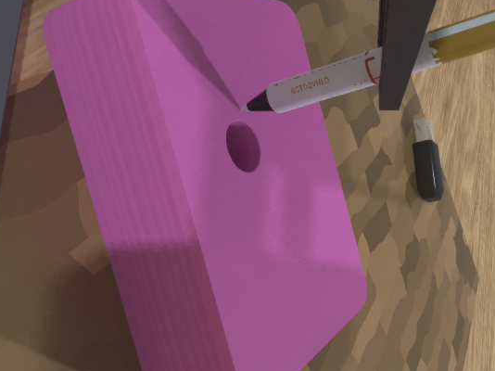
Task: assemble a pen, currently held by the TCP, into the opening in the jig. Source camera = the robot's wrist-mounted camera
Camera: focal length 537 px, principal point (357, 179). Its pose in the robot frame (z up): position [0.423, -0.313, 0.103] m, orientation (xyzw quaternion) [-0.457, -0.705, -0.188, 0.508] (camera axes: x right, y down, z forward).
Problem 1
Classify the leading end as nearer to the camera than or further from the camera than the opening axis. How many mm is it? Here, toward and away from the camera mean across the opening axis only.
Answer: 3.3 mm further
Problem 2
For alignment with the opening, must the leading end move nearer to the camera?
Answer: yes
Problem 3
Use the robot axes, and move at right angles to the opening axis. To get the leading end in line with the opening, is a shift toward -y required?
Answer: no
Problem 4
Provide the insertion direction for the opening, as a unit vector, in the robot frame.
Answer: [0.00, 0.00, -1.00]
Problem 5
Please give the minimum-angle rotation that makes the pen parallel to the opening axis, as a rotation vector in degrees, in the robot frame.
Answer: [0, 0, 0]
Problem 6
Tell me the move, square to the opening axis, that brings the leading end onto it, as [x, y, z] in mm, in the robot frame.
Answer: [8.4, 4.0, 0.0]
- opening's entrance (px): (244, 146)
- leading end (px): (240, 109)
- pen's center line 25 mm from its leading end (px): (329, 81)
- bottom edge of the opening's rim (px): (252, 171)
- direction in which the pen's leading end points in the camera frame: [-0.89, 0.20, 0.41]
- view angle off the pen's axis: 55.8 deg
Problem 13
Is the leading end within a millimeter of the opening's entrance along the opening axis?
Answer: yes
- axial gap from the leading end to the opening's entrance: 0.1 mm
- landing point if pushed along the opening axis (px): (240, 109)
